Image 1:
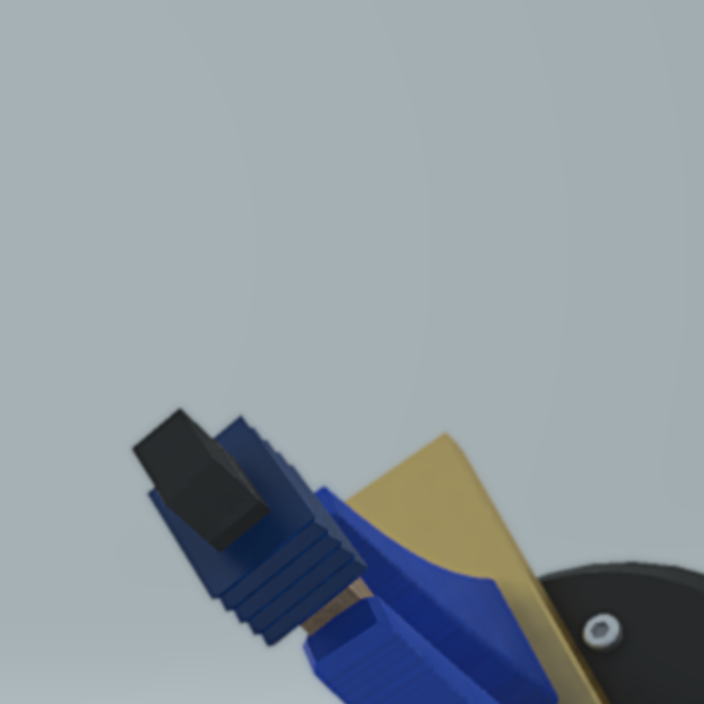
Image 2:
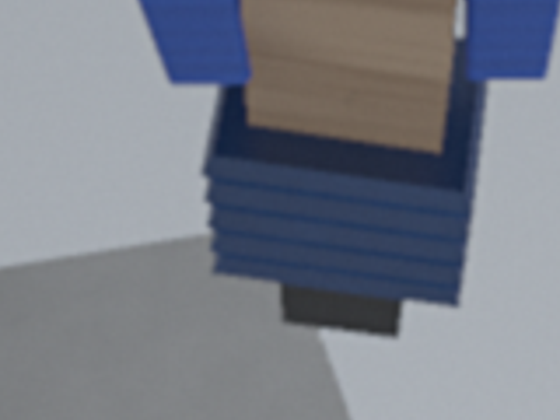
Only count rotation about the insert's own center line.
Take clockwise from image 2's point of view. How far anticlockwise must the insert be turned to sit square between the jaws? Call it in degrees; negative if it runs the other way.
8
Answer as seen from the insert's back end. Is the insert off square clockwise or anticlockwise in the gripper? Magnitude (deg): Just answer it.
Clockwise, 8°
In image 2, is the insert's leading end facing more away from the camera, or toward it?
Away
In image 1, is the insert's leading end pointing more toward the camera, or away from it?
Toward
